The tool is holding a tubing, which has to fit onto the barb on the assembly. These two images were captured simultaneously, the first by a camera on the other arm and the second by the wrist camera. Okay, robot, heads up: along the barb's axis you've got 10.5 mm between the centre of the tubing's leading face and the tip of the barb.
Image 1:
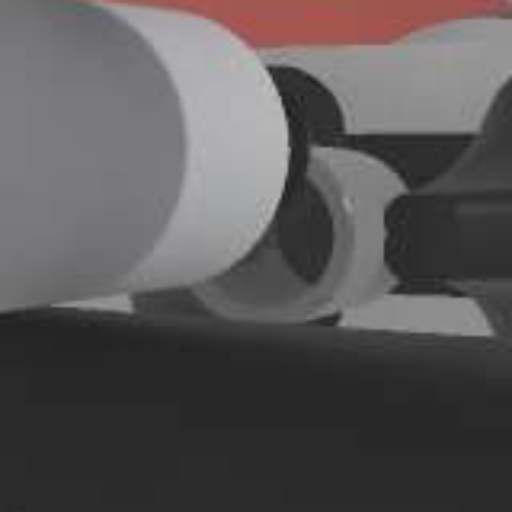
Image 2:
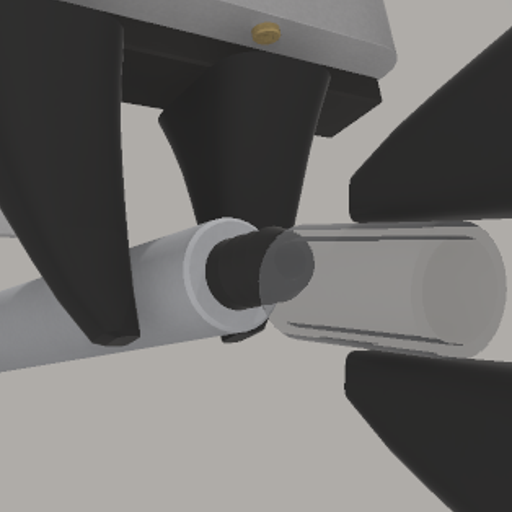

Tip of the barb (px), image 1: (253, 148)
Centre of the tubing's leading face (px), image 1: (260, 234)
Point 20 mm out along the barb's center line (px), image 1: (366, 148)
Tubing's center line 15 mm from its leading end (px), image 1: (309, 230)
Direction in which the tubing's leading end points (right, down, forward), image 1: [-0.40, -0.02, -0.91]
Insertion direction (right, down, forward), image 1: [-0.55, 0.00, -0.83]
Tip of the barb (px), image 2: (290, 260)
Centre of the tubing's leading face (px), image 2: (305, 282)
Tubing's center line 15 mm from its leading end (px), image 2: (391, 286)
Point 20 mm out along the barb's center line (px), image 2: (395, 234)
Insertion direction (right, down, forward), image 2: [-0.69, 0.15, 0.70]
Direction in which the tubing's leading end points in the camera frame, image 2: [-0.68, -0.01, 0.73]
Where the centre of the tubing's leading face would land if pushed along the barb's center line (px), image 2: (253, 293)
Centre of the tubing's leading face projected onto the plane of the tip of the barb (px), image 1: (193, 241)
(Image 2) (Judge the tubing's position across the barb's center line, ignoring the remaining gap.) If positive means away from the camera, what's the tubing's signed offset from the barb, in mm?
-7.0 mm
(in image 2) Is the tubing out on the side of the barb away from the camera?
No
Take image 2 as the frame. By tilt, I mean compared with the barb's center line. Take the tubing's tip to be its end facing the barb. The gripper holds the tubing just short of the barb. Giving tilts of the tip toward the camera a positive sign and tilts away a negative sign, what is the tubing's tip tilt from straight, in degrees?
-3°
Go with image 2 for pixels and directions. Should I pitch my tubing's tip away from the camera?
No.
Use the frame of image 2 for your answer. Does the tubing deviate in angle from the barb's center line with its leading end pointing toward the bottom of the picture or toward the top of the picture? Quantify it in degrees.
Up, 9°
